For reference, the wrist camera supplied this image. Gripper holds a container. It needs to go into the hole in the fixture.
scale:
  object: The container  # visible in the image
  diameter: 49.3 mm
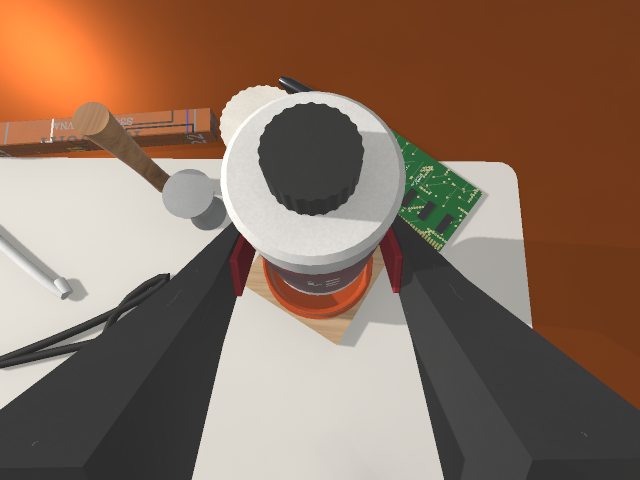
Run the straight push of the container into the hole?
Yes. It's lined up and straight, so slide it straight in.
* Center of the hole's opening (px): (317, 258)
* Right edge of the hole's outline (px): (367, 258)
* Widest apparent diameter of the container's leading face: 90 px
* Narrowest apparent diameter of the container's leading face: 87 px
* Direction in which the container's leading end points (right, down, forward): [0.02, 0.22, 0.97]
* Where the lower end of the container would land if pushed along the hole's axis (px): (320, 255)
